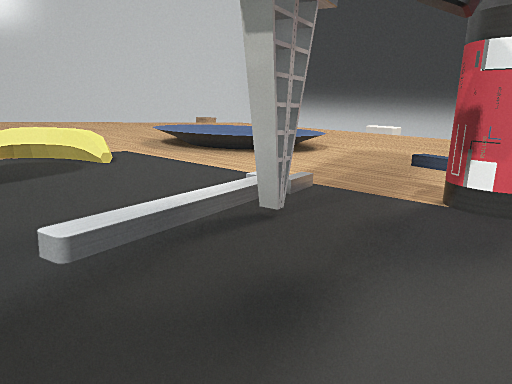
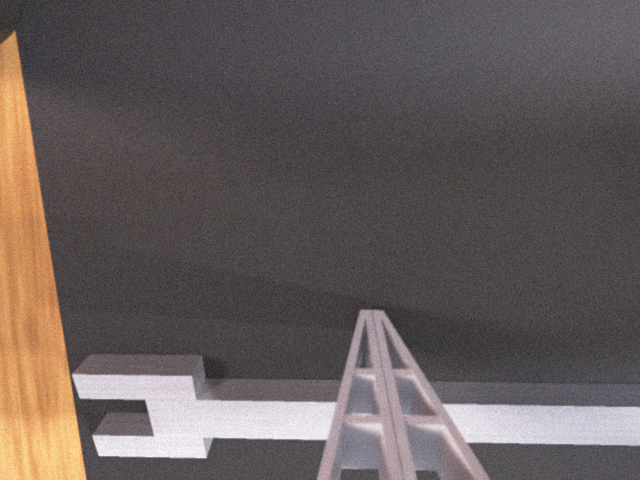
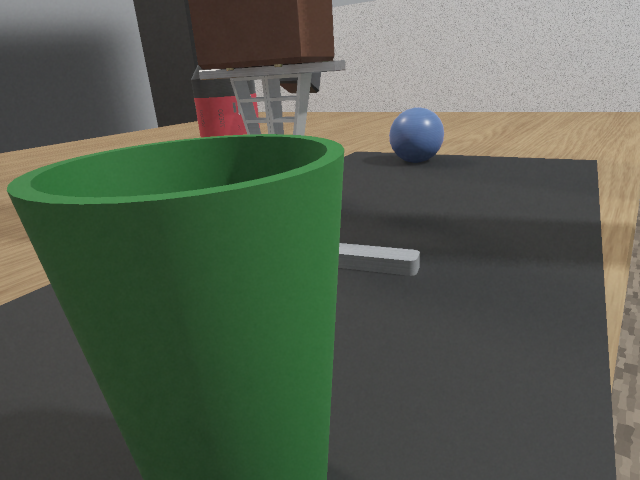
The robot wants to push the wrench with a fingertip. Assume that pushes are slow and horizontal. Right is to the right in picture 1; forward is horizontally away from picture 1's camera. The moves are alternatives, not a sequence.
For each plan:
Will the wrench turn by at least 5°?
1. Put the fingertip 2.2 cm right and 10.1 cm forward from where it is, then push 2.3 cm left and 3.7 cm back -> No
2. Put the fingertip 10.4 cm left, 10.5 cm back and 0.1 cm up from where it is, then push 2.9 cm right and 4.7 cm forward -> No
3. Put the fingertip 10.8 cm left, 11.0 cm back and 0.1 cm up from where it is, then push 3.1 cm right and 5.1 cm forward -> No
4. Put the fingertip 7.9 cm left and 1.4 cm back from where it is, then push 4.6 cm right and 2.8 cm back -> Yes
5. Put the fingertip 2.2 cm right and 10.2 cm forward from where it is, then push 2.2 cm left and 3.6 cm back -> No
